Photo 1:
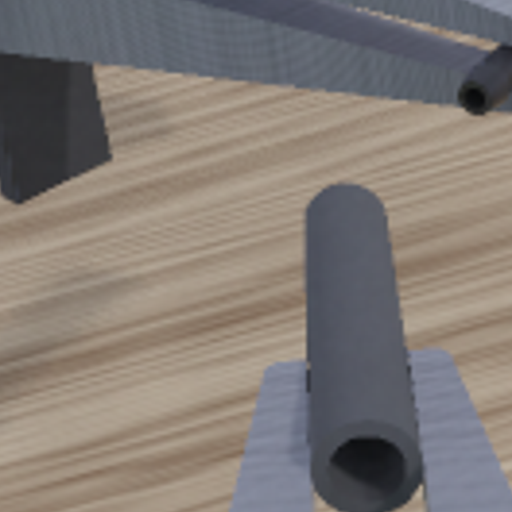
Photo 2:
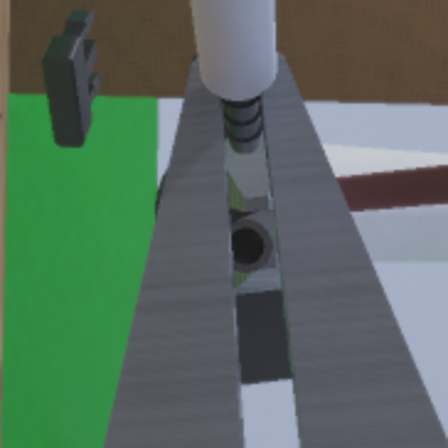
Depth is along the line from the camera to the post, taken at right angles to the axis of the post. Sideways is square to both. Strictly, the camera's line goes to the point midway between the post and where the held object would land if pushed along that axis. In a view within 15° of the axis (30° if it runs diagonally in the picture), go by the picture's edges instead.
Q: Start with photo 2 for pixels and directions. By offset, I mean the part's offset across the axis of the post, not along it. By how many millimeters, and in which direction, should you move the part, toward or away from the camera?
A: 1.8 mm away from the camera

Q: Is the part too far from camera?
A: No

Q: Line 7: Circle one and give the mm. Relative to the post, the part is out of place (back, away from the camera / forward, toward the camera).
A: Forward, toward the camera, 1.8 mm

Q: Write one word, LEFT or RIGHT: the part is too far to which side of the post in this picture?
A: LEFT

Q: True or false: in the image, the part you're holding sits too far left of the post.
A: True

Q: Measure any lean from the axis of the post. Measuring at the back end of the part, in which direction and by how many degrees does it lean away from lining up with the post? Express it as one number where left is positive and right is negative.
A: -7°

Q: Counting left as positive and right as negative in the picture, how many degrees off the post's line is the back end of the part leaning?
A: -7°

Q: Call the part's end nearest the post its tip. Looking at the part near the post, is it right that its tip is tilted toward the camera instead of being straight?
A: Yes

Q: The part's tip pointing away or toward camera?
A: toward

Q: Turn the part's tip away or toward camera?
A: away
